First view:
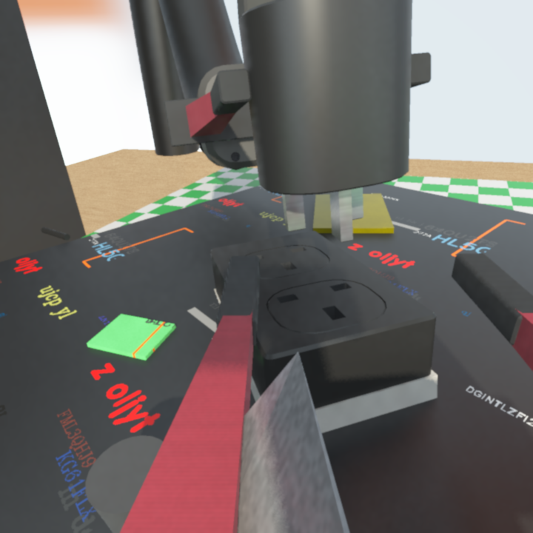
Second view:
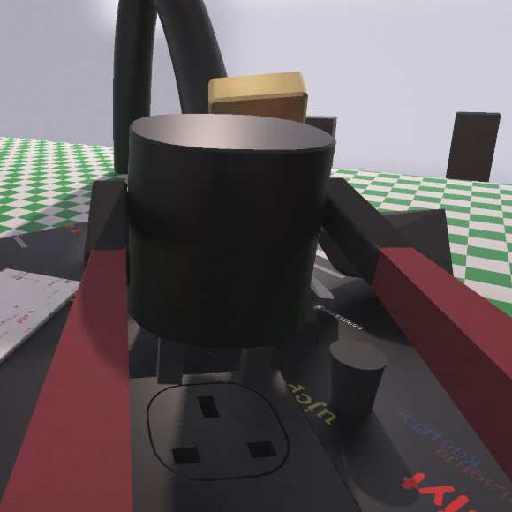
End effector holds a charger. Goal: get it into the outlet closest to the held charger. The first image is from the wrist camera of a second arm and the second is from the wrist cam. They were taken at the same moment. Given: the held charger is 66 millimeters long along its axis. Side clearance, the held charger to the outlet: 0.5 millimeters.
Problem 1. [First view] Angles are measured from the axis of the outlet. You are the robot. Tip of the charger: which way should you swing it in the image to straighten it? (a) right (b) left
b

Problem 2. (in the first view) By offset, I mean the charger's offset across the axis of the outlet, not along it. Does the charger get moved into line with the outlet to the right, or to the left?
left

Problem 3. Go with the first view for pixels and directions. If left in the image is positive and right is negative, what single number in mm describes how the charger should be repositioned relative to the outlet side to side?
+3.9 mm

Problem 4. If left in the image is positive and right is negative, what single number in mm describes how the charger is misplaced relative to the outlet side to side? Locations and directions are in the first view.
-3.9 mm

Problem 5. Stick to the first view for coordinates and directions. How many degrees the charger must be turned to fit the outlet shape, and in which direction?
4.8° counterclockwise

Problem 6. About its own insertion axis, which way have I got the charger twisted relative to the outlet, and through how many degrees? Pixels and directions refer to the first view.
Clockwise, through 4.8 degrees.

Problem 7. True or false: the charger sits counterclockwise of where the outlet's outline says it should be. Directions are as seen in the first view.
False.

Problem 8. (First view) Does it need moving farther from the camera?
No.

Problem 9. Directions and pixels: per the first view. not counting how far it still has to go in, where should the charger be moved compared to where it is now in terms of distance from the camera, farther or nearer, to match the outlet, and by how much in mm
nearer, 2.6 mm

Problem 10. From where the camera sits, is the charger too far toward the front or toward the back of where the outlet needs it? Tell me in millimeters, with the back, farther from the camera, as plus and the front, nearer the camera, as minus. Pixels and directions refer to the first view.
+2.6 mm
